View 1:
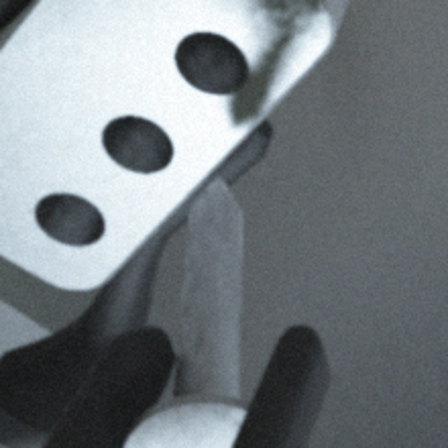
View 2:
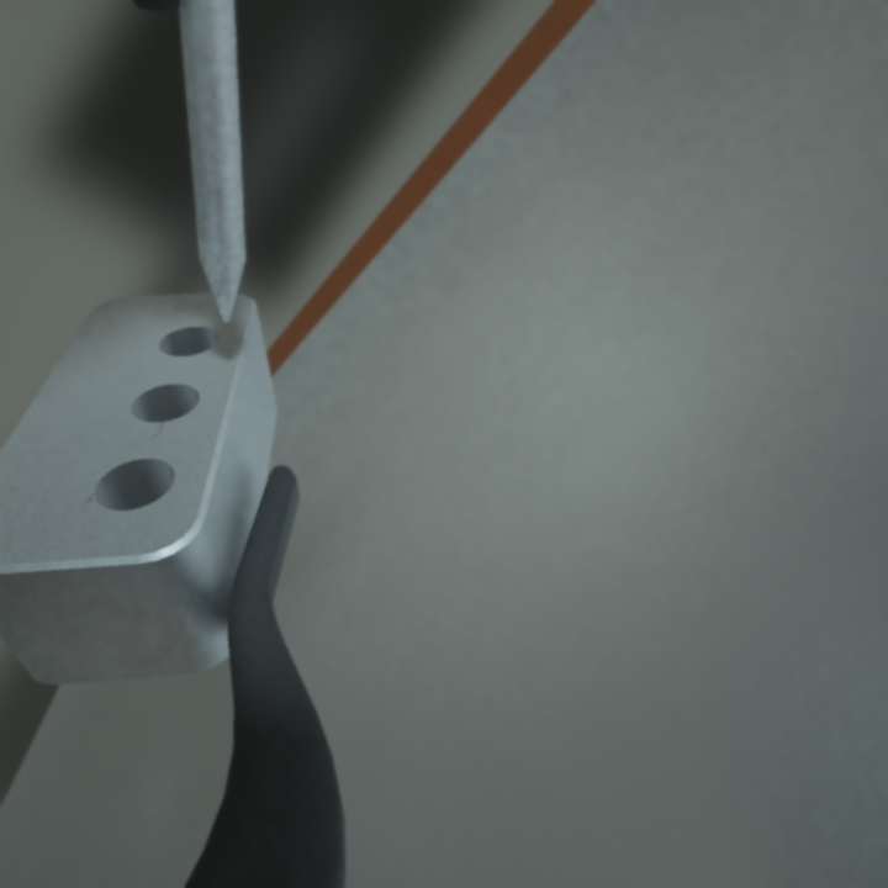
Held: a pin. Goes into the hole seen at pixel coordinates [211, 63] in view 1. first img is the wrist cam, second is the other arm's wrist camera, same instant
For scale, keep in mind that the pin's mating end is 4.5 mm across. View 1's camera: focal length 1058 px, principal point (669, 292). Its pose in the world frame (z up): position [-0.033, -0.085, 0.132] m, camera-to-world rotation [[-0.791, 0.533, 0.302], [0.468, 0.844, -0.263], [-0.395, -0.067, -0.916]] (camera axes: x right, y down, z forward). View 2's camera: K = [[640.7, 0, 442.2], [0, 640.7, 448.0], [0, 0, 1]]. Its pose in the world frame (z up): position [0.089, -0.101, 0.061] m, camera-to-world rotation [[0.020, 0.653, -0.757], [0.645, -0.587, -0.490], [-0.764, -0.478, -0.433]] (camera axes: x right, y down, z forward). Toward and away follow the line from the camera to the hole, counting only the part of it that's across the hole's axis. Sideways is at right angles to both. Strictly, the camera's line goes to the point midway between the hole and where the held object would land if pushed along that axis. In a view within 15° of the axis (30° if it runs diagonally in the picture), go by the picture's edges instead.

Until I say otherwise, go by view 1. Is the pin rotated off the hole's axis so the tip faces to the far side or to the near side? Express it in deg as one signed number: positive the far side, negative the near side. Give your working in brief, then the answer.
Tip at (218, 180)
30 mm back along its center line: (207, 376)
If it were straight, that would be at (126, 388)
The difference has a component of 33.5 px to the near side
At about 9.78 px/mm, that's 33.5 / 9.78 = 3.4 mm
Its tail end leans asin(3.4 / 30) = 7° that way, so its tip points to the far side
Final answer: 7
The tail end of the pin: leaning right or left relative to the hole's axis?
right
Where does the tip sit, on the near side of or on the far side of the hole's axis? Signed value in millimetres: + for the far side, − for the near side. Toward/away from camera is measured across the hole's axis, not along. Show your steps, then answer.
View 1: tip at (218, 180), hole at (211, 63)
View 2: tip at (226, 320), hole at (189, 341)
Let g be the gap along the axis, d the offset away from view 1's camera, and s the offset to the right in view 1
s ≈ 5.0 mm
In view 1 it looks 9.7 mm out along the axis: 0.49 g + 0.87 d - 0.04 s = 9.7
In view 2 it looks 1.3 mm out along the axis: 0.87 g - 0.48 d - 0.04 s = 1.3
Solving: g = 6.1 mm, d = 7.9 mm
Final answer: 7.9
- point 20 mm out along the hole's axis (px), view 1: (154, 170)
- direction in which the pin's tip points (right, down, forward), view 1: [-0.30, -0.58, 0.76]
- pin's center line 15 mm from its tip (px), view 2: (217, 173)
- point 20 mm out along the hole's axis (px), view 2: (139, 170)
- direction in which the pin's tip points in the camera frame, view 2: [-0.12, 0.85, 0.52]
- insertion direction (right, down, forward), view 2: [-0.01, 0.76, 0.65]
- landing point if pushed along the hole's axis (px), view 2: (238, 368)
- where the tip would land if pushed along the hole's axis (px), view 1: (232, 149)
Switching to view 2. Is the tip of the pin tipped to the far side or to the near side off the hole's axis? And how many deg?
6° to the near side
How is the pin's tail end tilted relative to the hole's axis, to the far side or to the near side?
far side
